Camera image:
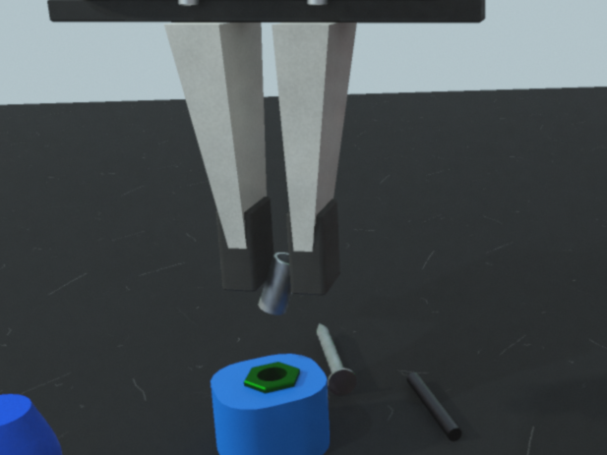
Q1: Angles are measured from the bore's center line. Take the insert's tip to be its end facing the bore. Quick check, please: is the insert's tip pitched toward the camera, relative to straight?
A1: No
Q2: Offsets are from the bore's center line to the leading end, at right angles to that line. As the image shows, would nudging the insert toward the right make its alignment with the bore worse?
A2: Yes
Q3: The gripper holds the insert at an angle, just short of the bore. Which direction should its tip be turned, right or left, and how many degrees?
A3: Right, 19 degrees
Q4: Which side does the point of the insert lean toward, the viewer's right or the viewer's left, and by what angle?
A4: The viewer's left, 19°
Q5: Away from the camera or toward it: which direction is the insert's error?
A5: Away from the camera.
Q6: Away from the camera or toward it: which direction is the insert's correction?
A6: Toward the camera.
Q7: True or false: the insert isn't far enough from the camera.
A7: False
